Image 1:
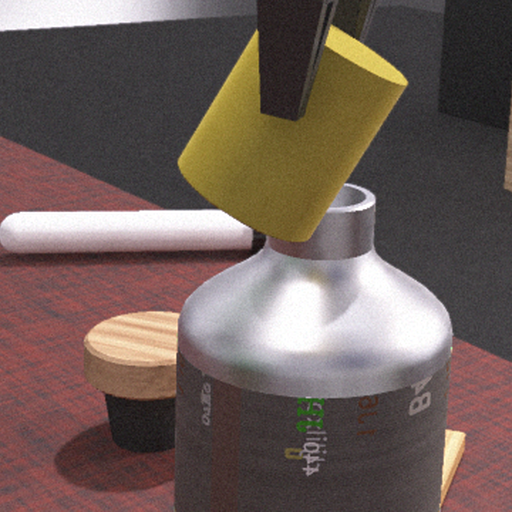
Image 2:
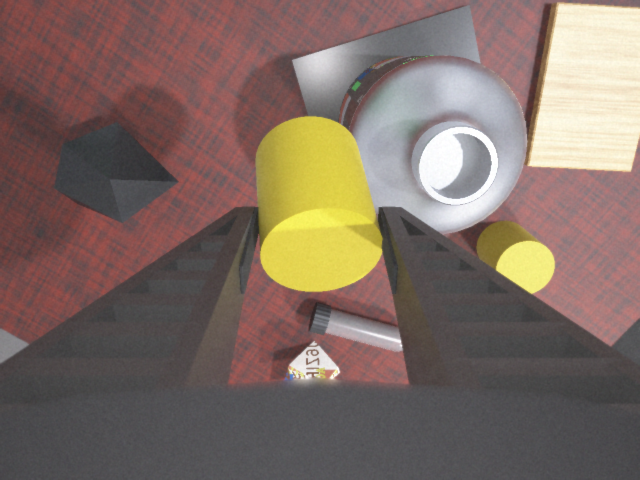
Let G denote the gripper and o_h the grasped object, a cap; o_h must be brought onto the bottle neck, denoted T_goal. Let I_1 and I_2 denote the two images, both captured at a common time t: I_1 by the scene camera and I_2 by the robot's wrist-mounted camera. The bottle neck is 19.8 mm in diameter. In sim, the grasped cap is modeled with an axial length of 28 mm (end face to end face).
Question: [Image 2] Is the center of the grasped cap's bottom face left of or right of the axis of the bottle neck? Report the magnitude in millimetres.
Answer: 36 mm left
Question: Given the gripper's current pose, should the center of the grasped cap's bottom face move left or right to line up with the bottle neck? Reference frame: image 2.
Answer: Right
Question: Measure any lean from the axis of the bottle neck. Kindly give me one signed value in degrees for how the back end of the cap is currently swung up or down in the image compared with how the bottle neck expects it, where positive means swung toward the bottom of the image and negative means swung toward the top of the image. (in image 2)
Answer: +28°
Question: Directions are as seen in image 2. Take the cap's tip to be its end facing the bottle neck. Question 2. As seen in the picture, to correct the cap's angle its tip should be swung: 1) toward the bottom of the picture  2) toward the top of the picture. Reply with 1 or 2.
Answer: 1
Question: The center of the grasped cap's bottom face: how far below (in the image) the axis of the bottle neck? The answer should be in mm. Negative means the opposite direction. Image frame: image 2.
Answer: -3
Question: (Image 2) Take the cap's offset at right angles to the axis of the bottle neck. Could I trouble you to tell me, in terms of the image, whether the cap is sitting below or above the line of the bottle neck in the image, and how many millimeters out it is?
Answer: Above, 3 mm
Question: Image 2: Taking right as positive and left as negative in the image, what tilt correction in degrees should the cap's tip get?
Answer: 6°
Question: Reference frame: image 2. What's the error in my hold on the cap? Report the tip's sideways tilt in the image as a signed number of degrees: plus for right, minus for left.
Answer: -6°
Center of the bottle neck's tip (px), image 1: [322, 194]
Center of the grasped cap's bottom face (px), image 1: [244, 198]
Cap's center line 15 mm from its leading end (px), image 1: [295, 117]
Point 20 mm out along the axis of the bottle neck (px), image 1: [327, 88]
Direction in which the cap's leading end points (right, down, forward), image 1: [-0.53, 0.83, 0.17]
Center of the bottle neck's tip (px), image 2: [458, 166]
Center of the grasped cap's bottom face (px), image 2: [307, 159]
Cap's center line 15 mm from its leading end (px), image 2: [314, 205]
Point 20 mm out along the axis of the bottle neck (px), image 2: [482, 185]
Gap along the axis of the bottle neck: 9 mm
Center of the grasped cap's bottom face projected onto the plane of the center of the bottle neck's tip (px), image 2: [308, 153]
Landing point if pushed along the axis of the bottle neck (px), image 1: [242, 254]
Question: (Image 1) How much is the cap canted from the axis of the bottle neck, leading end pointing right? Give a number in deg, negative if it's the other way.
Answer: -29
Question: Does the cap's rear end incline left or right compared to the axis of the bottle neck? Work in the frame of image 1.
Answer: Right
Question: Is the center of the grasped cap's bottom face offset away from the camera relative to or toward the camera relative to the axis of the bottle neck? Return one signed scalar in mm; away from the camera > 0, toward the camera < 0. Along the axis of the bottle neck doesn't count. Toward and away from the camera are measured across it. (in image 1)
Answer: -34
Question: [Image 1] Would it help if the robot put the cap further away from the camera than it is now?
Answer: Yes
